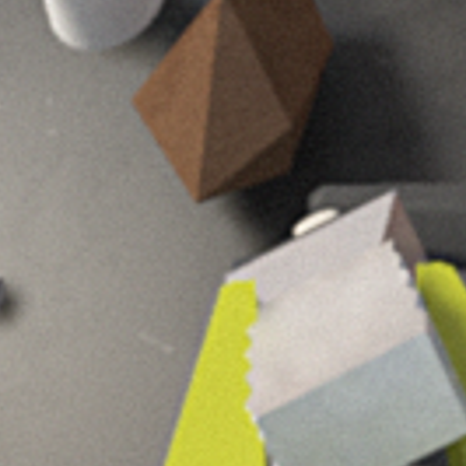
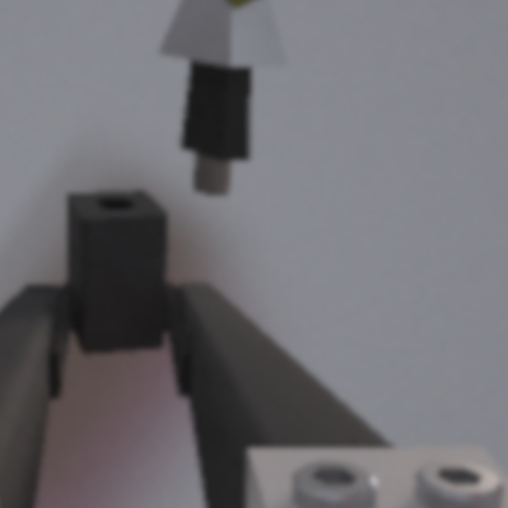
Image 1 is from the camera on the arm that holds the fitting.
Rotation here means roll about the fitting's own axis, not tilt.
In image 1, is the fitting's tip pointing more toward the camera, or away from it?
Away
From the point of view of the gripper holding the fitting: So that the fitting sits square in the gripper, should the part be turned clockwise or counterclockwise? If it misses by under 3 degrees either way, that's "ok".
Clockwise
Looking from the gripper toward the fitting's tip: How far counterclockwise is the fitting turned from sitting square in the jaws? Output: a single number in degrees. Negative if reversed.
21
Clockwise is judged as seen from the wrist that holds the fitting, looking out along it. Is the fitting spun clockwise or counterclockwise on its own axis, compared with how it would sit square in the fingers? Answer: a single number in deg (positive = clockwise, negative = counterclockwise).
-21
